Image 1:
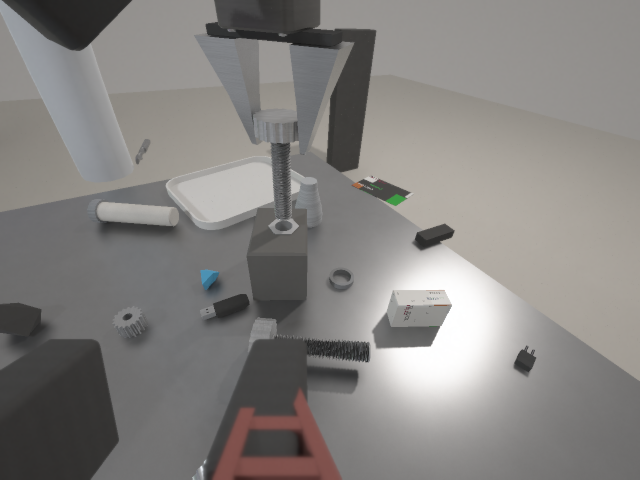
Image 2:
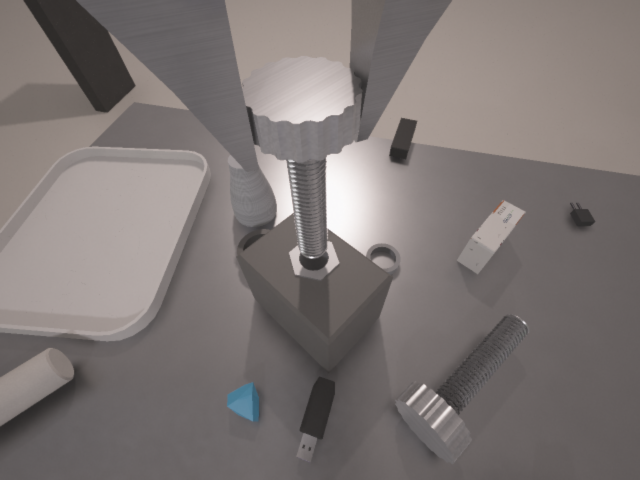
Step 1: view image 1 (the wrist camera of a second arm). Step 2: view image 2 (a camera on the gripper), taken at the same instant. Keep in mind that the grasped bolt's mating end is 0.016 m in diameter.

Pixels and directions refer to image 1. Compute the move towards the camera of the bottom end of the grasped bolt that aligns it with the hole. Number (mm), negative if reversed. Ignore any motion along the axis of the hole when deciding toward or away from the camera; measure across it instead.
0.2

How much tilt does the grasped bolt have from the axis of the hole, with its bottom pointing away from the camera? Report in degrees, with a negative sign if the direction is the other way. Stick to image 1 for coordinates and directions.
0

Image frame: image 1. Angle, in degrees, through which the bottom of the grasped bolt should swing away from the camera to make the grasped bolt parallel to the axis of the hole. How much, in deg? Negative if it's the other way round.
0
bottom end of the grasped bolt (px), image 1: (283, 216)
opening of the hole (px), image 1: (283, 225)
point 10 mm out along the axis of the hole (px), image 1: (283, 217)
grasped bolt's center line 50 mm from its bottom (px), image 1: (281, 166)
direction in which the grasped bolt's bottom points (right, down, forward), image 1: [-0.05, 0.78, 0.62]
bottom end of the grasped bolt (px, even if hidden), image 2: (313, 246)
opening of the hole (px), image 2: (313, 257)
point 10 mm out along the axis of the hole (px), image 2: (313, 247)
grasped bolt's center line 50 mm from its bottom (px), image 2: (307, 179)
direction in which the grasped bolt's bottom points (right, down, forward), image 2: [0.02, 0.58, 0.82]
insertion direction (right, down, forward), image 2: [0.02, 0.57, 0.82]
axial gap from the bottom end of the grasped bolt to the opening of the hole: 10.8 mm
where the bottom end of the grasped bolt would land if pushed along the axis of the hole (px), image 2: (313, 257)
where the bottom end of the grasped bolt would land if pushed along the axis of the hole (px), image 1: (283, 225)

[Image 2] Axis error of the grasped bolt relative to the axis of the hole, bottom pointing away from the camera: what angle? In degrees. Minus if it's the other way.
0
